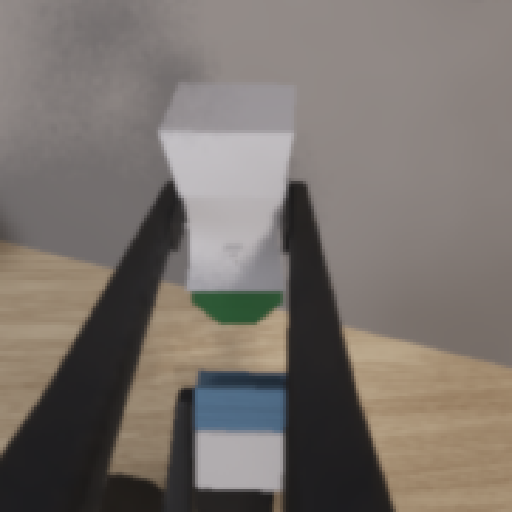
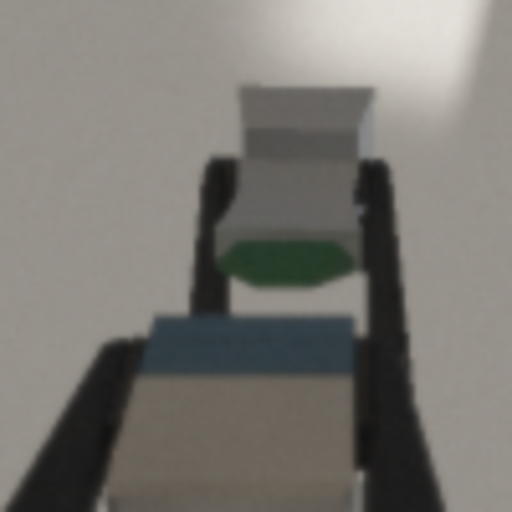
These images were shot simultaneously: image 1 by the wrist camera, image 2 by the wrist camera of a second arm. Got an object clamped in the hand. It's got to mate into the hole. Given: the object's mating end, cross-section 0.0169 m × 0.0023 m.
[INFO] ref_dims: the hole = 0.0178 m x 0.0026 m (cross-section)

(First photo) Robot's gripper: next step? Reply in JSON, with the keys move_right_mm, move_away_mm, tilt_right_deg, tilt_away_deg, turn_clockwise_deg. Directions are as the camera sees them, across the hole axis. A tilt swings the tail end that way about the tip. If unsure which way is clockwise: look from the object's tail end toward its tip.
{"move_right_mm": 2.0, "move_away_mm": 3.1, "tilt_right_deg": 1, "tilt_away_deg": 1, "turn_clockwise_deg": 1}
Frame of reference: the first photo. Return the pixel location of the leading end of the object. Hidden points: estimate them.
(238, 323)
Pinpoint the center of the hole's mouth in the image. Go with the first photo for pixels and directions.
(247, 380)
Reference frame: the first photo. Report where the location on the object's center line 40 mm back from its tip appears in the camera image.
(233, 136)
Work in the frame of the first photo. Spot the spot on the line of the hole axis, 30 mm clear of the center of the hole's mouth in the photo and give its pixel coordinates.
(249, 257)
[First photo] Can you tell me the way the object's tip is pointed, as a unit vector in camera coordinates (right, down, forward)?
[-0.02, 0.92, 0.40]
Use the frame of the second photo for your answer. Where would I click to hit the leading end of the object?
(282, 285)
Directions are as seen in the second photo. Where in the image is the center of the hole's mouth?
(255, 337)
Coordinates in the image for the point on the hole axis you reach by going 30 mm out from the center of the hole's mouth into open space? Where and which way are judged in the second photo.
(273, 213)
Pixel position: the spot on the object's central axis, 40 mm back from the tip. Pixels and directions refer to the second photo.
(303, 160)
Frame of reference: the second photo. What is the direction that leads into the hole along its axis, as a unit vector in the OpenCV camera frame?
[0.00, 0.38, -0.92]
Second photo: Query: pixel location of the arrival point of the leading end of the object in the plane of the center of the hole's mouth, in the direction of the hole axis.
(273, 364)
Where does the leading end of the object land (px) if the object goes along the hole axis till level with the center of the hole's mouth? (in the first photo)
(237, 392)
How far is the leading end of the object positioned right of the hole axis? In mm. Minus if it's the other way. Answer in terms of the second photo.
2
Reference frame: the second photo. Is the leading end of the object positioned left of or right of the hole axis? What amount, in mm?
right, 2 mm
